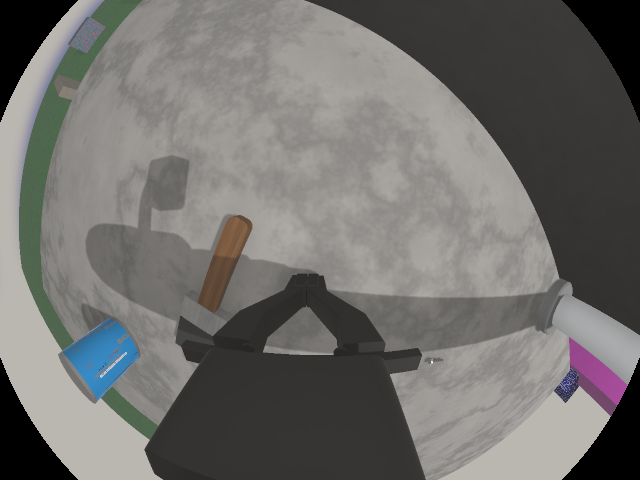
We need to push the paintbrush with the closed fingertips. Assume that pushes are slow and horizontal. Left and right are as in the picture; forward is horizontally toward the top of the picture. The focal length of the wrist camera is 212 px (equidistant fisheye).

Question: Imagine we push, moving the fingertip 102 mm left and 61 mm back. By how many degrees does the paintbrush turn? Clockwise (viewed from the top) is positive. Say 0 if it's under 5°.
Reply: 26
